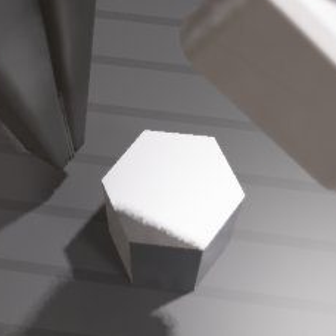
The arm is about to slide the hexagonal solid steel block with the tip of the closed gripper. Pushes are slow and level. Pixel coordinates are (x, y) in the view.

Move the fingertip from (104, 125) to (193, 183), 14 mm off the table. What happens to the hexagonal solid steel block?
It slides, and turns clockwise by about 35° (seen from above).
